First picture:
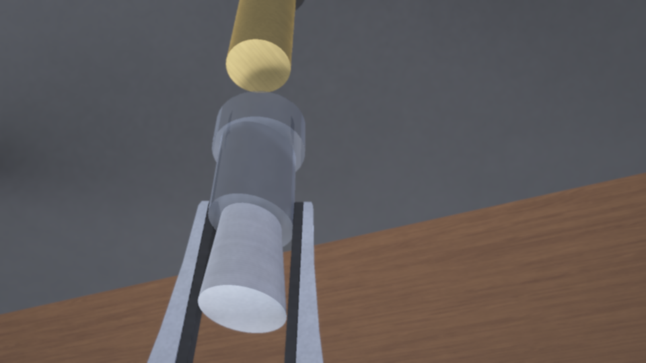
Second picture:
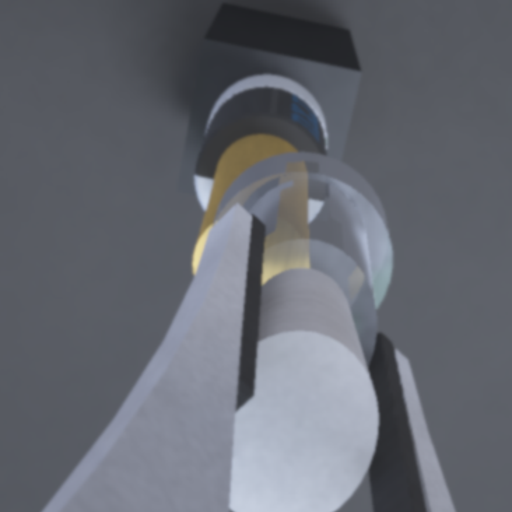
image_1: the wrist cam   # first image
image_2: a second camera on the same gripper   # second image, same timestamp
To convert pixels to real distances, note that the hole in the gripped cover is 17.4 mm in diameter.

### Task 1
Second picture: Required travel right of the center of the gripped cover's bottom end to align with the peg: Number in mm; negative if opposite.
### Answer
-6.5
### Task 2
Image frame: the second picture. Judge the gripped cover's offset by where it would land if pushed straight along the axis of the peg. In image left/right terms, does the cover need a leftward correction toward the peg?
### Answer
Yes
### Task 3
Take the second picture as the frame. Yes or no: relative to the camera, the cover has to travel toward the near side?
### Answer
No
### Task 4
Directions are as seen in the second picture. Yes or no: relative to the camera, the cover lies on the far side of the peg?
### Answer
No
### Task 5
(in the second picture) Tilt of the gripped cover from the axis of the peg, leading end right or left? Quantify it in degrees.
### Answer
0.9° right
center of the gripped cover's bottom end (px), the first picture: (261, 125)
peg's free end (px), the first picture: (258, 67)
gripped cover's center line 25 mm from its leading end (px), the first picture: (254, 196)
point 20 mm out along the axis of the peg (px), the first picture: (251, 117)
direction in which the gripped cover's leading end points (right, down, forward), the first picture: [-0.01, -0.73, 0.69]
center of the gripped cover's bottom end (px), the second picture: (300, 236)
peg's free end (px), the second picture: (251, 266)
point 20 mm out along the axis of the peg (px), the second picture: (244, 320)
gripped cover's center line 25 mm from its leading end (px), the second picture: (296, 307)
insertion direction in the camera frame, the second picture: [0.01, -0.36, 0.93]
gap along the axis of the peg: 10.8 mm
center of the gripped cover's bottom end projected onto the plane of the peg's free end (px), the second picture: (300, 211)
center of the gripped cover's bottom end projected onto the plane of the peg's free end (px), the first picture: (264, 99)
